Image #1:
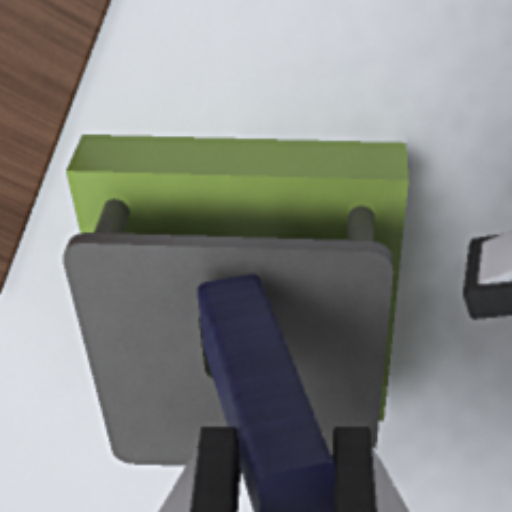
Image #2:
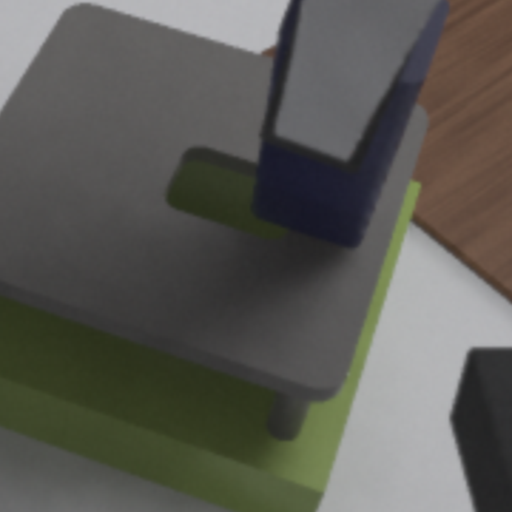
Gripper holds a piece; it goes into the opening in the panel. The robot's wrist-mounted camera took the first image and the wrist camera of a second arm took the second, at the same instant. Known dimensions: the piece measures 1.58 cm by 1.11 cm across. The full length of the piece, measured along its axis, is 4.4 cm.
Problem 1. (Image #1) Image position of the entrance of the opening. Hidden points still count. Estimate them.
(237,347)
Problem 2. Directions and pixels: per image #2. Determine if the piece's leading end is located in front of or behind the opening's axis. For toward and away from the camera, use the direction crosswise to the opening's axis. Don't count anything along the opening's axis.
in front
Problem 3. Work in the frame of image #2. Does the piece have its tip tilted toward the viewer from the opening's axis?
no
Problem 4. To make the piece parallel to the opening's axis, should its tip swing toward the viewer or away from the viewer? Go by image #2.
toward
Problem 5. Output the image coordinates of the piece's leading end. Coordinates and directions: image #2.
(315,198)
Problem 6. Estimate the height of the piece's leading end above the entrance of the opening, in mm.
3.5
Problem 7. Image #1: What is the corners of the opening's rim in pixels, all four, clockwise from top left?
(197,308), (270,311), (273,382), (206,379)
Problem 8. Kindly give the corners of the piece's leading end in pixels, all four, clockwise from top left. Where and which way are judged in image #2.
(272,146), (383,181), (358,252), (246,215)
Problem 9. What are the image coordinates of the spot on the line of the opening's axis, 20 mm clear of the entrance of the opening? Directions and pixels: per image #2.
(258,83)
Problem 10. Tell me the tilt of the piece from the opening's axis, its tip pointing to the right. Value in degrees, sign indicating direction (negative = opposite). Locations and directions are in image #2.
1
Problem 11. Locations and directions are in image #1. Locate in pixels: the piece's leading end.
(231,314)
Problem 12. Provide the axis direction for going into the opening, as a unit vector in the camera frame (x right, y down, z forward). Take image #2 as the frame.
[-0.07, 0.59, 0.81]
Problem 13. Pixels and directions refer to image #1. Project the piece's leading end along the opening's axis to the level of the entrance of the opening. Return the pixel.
(233,301)
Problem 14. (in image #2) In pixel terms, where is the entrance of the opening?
(234,191)
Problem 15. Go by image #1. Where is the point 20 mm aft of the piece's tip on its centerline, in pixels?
(258,391)
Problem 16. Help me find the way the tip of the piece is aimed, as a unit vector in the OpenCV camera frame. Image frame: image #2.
[0.04, 0.31, 0.95]
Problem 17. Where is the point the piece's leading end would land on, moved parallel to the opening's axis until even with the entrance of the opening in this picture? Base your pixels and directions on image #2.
(310,215)
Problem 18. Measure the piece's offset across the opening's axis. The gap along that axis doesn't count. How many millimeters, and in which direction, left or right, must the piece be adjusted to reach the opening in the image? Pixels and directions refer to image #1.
2.0 mm, right
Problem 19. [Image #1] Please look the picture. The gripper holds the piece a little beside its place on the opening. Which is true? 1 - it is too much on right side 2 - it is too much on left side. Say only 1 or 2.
2
